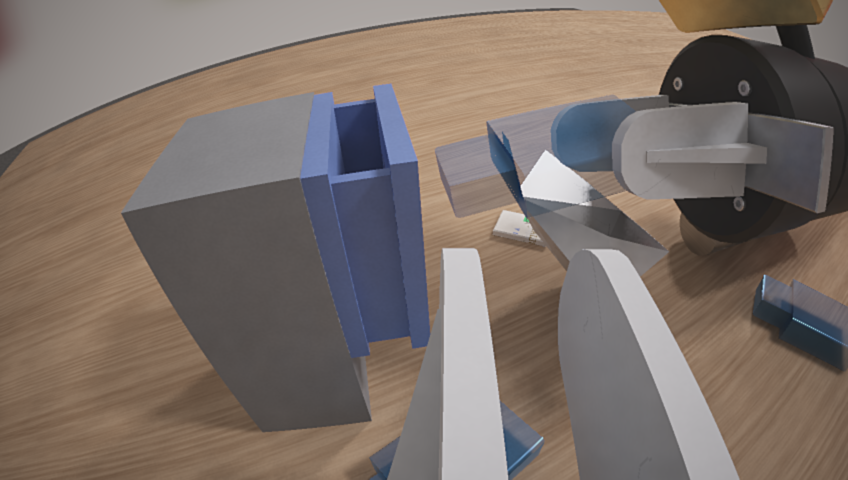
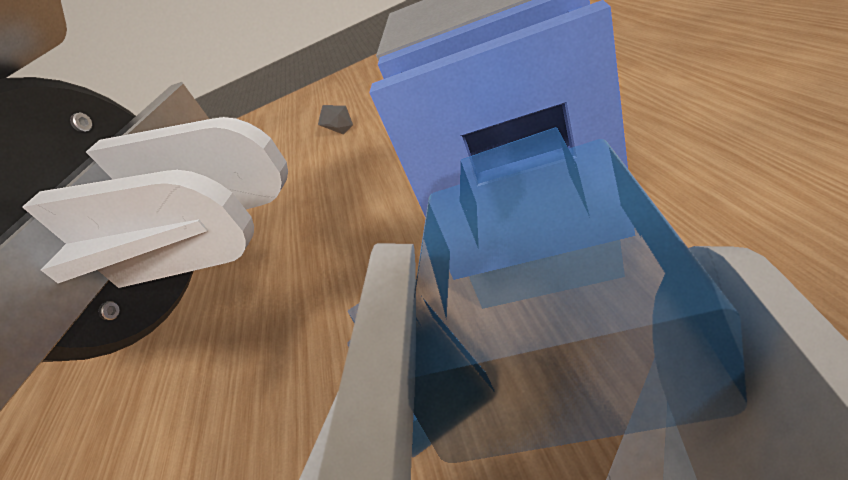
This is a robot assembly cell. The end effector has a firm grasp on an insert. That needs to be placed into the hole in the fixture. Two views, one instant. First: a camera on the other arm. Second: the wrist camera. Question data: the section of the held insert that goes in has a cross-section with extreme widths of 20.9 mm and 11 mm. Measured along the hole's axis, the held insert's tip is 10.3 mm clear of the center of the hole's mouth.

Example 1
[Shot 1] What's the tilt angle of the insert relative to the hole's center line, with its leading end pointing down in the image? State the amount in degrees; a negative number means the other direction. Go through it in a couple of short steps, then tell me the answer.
Leading end at [444, 181]
50 mm back along its center line: [603, 142]
If it were straight, that would be at [601, 163]
The difference has a component of 20.7 px up in the image
At about 3.26 px/mm, that's 20.7 / 3.26 = 6.3 mm
Its back end leans asin(6.3 / 50) = 7° that way, so its leading end points down in the image
So: 7
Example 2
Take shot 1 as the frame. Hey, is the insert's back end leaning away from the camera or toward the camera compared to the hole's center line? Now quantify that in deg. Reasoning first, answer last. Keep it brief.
Leading end at [444, 181]
50 mm back along its center line: [603, 142]
If it were straight, that would be at [601, 163]
The difference has a component of 6.4 px toward the camera
At about 1.62 px/mm, that's 6.4 / 1.62 = 4.0 mm
Its back end leans asin(4.0 / 50) = 5° that way, so its leading end points away from the camera
So: 5° toward
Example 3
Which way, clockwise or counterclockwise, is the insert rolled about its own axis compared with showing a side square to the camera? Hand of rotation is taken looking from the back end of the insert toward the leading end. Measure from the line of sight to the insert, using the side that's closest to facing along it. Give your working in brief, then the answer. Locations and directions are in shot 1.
Across its leading end, its midline runs from [441, 166] to [447, 196]
Square to the camera, that would run from [439, 164] to [449, 199]
So it's rolled about 35° counterclockwise
So: Counterclockwise
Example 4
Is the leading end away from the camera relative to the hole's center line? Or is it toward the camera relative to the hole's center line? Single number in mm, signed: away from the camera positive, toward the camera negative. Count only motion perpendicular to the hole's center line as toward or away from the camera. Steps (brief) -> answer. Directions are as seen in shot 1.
Shot 1: leading end at [444, 181], hole at [407, 188]
Shot 2: leading end at [514, 165], hole at [519, 146]
Let g be the gap along the axis, d the offset away from shot 1's camera, and s the offset downward in shot 1
s ≈ -0.5 mm
In shot 1 it looks 10.5 mm out along the axis: 1.0 g - 0.07 d = 10.5
In shot 2 it looks -2.0 mm across the axis (right is positive): 0.84 d - 0.54 s = -2.0
Solving: g = 10.3 mm, d = -2.7 mm
So: -2.7
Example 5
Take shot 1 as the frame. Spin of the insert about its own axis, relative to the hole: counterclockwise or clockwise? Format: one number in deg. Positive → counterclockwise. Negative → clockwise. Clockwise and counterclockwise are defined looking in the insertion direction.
2
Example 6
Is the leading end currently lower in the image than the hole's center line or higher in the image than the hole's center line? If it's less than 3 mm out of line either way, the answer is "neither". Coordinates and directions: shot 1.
neither
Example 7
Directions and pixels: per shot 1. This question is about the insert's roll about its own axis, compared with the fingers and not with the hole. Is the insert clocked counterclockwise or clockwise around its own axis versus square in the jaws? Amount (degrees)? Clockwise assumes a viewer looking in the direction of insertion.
21° counterclockwise
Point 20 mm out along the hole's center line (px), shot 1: [476, 179]
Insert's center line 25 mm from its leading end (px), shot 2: [527, 220]
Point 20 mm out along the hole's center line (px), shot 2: [532, 194]
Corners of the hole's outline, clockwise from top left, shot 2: [462, 136], [565, 104], [574, 156], [478, 184]
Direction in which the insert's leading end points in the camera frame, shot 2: [0.08, -0.52, 0.85]
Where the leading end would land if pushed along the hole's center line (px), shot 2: [508, 142]
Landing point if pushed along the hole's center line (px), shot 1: [408, 186]
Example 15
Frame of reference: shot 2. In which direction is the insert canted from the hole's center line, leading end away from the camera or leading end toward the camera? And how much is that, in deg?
9° away
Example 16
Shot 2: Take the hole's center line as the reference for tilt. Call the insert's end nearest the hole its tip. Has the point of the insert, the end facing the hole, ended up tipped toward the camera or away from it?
Away from it
